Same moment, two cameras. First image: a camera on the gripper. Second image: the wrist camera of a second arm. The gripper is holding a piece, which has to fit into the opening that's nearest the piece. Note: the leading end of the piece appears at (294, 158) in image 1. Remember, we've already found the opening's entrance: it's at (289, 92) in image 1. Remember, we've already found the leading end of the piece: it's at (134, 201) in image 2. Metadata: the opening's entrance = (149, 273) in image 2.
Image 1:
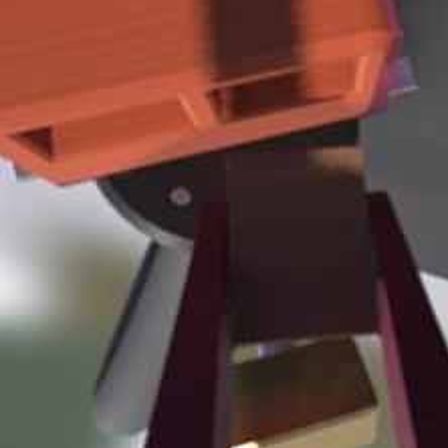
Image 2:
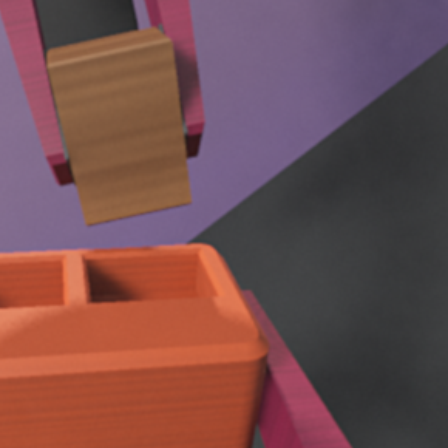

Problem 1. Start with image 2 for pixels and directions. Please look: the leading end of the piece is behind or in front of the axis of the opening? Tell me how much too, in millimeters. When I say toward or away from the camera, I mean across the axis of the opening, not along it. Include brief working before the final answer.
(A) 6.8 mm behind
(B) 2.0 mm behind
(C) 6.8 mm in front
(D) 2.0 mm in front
Image 2: leading end at (134, 201), opening at (149, 273)
Image 1: leading end at (294, 158), opening at (289, 92)
Let g be the gap along the axis, d the offset away from image 2's camera, and s the offset to the right in image 2
s ≈ -3.3 mm
In image 2 it looks 14.9 mm out along the axis: 0.88 g + 0.47 d + 0.01 s = 14.9
In image 1 it looks 10.6 mm out along the axis: 0.96 g - 0.29 d + 0.06 s = 10.6
Solving: g = 13.3 mm, d = 6.8 mm
Final answer: A
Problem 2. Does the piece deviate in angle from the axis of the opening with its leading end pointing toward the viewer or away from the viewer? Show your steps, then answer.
If it were straight, the piece would be seen about 69° from end-on
It's seen about 67° from end-on
Its rear end leans 69 - 67 = 2° toward the viewer, so its leading end points away from the viewer
Final answer: Away
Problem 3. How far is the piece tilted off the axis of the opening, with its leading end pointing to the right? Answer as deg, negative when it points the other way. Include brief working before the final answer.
Leading end at (134, 201)
20 mm back along its center line: (116, 102)
If it were straight, that would be at (135, 99)
The difference has a component of 19.0 px to the left
At about 5.32 px/mm, that's 19.0 / 5.32 = 3.6 mm
Its rear end leans asin(3.6 / 20) = 10° that way, so its leading end points to the right
Final answer: 10
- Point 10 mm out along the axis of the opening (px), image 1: (303, 146)
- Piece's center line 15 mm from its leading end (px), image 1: (300, 247)
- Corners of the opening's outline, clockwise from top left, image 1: (209, 91), (363, 57), (355, 93), (223, 123)
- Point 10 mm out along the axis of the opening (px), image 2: (150, 229)
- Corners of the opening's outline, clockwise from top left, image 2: (85, 255), (198, 249), (220, 293), (90, 301)
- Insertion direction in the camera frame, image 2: [-0.01, 0.83, 0.56]
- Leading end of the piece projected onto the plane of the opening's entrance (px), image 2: (134, 258)
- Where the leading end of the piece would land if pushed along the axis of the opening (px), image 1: (274, 82)
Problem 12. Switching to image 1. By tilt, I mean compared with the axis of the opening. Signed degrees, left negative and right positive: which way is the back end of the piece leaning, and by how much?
-10°
